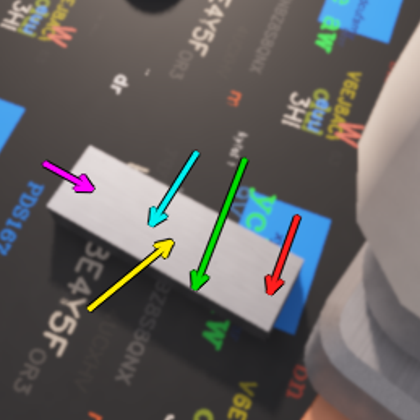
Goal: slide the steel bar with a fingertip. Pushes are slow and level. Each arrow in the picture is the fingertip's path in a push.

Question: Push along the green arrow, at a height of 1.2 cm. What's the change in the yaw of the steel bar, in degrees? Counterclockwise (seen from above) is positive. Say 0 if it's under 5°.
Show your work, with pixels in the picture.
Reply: The push goes from (244, 160) to (195, 287).
In the picture, it goes mostly down.
The center of mass is at (174, 239).
The push's line passes right of the center of mass.
Pushing down, right of the center of mass, turns it clockwise.
Answer: -38
